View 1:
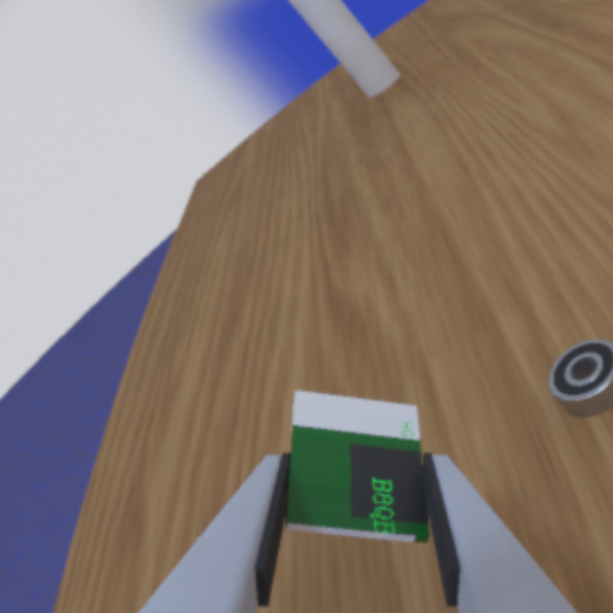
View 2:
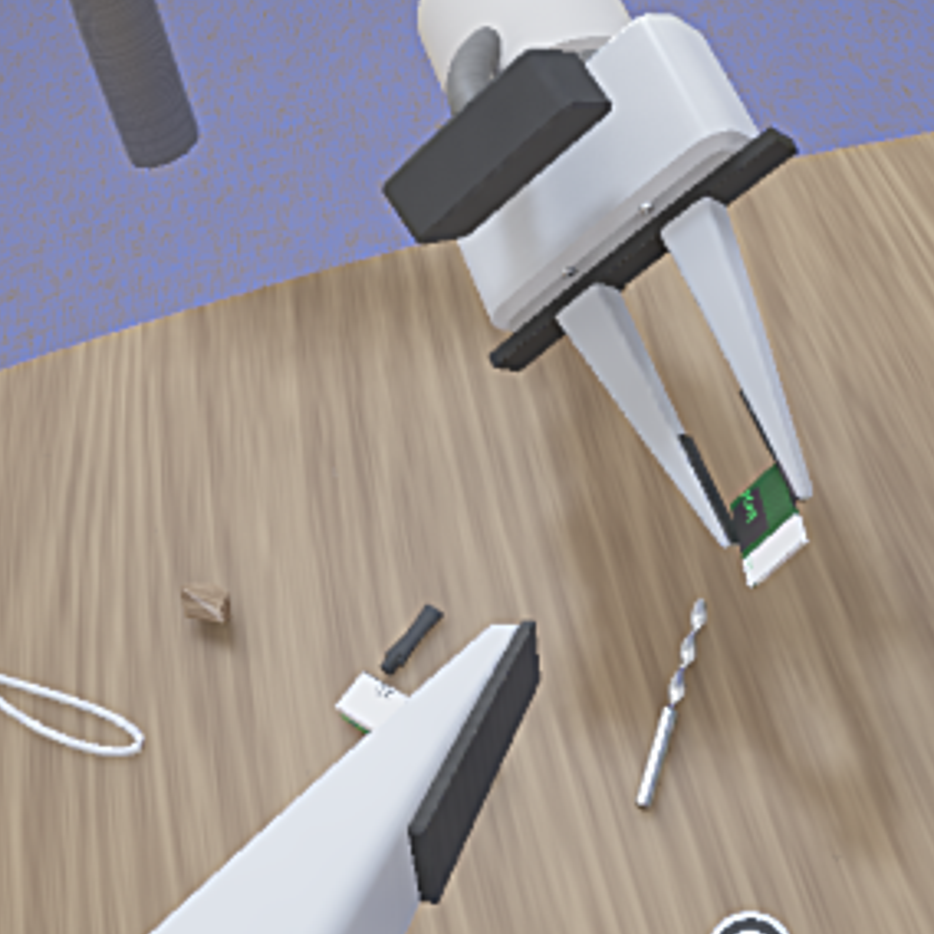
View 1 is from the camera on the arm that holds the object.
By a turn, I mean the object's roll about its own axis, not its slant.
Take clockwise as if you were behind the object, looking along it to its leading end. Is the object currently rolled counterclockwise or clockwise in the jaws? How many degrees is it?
Clockwise, 10°
